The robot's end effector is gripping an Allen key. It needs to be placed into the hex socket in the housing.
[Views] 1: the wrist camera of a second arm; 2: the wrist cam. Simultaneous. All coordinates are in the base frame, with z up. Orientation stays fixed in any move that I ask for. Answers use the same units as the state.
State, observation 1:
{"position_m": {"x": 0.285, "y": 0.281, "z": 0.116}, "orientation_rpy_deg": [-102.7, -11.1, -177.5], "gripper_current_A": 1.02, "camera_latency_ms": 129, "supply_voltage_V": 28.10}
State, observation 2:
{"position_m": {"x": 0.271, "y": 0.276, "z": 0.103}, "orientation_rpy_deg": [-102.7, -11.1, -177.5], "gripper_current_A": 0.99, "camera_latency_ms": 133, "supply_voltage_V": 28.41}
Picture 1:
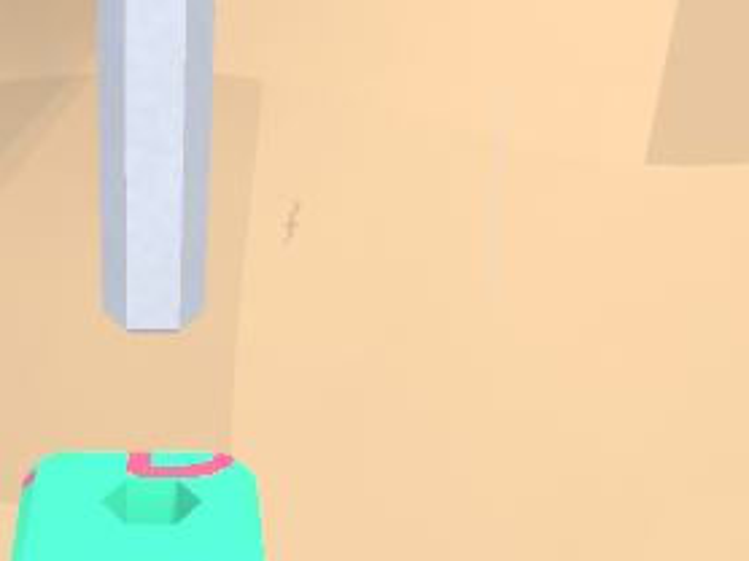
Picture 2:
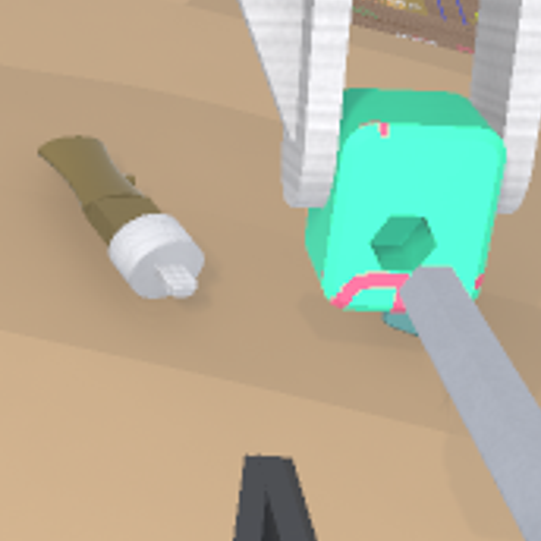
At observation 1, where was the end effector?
{"x": 0.285, "y": 0.281, "z": 0.116}
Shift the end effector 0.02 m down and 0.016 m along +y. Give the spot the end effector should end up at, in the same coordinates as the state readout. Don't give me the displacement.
{"x": 0.271, "y": 0.292, "z": 0.083}
